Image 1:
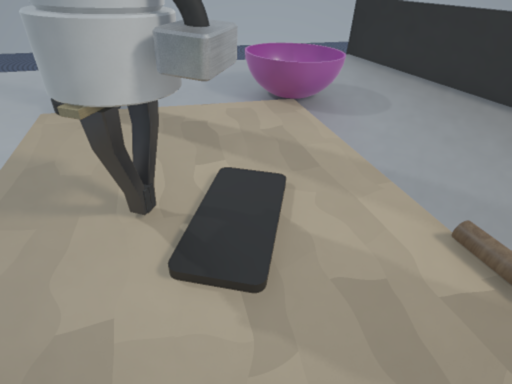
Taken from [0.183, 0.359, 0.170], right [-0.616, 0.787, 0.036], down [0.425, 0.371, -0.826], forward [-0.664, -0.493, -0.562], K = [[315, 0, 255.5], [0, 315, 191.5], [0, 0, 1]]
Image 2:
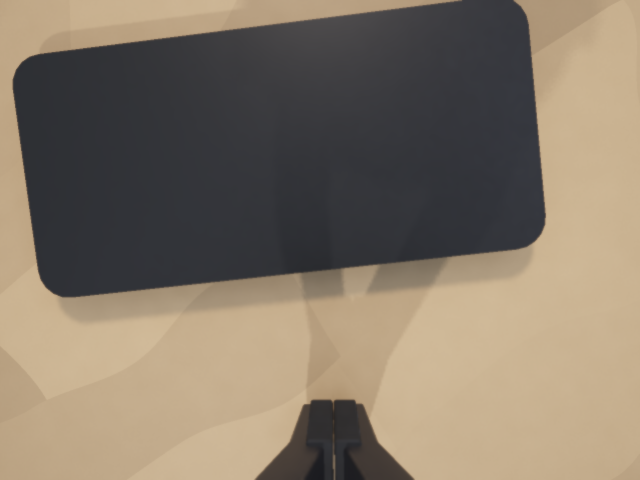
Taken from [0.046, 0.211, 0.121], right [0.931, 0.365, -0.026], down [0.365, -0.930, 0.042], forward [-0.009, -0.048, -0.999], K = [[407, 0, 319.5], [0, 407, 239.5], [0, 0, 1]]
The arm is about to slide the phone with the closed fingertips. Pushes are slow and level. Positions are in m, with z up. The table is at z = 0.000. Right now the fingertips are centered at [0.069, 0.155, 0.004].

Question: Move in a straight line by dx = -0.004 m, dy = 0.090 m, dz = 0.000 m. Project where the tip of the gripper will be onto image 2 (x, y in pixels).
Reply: [437, 132]

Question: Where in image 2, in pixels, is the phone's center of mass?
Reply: [278, 153]

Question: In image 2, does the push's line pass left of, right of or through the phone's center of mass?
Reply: Right of it

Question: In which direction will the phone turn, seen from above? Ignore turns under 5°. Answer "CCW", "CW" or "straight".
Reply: CCW

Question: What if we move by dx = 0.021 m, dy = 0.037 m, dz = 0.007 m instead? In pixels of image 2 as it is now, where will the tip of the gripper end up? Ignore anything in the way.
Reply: [455, 347]

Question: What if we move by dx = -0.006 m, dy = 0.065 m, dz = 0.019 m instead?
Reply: [408, 213]
